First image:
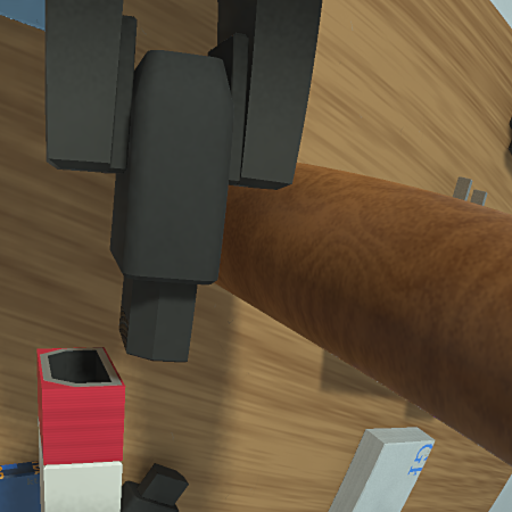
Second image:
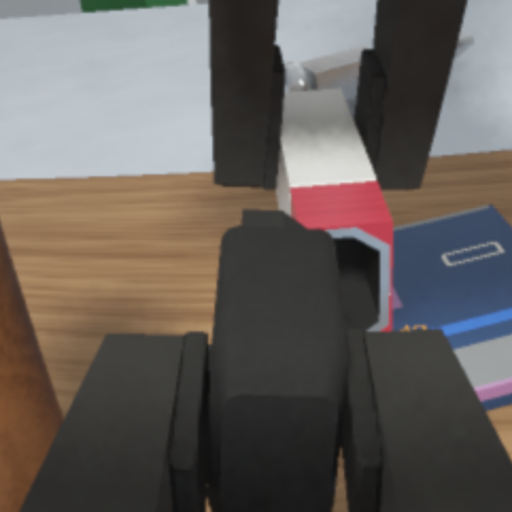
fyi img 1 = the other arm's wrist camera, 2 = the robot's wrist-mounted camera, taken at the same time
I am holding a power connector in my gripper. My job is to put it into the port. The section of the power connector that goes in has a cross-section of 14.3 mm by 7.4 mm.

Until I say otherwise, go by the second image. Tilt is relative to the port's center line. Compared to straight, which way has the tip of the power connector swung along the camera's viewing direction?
Away from the camera
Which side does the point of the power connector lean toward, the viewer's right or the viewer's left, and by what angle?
The viewer's right, 3°
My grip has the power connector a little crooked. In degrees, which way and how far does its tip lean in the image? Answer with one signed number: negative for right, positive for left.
-3°
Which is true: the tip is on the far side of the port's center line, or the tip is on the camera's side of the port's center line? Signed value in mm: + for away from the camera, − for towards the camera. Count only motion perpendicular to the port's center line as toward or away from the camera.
-9
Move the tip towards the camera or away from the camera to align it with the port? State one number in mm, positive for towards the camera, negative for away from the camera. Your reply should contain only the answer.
-9
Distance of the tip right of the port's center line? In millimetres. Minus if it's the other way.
-8
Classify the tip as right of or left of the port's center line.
Left
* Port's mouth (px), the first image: (76, 365)
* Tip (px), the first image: (149, 343)
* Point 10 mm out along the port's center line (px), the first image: (76, 299)
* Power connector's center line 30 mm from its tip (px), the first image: (170, 115)
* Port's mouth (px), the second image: (347, 289)
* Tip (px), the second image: (273, 266)
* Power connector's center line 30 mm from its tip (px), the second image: (275, 427)
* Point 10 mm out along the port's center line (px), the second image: (359, 335)
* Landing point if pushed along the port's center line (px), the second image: (269, 243)
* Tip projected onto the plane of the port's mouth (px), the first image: (147, 380)
